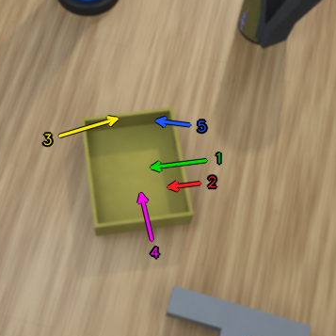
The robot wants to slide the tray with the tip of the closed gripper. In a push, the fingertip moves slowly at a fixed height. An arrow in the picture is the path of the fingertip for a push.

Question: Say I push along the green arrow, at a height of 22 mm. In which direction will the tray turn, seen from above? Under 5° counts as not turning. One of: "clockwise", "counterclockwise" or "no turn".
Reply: no turn

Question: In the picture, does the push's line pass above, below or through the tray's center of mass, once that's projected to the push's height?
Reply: Through it

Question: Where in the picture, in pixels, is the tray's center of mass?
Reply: (134, 172)
